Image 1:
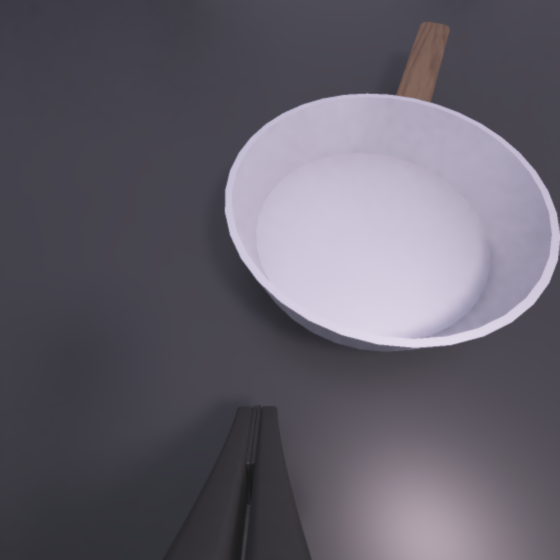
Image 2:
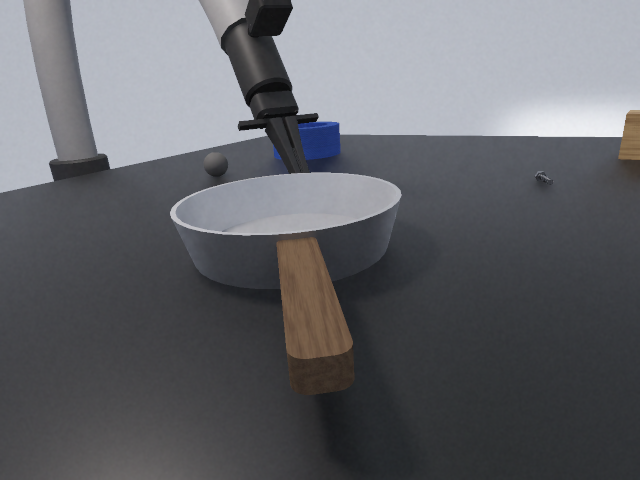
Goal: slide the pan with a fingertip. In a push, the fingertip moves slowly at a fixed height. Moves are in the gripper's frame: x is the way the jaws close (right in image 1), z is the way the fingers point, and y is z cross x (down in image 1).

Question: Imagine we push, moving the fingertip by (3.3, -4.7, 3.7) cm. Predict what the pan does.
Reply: It slides along with almost no turn.
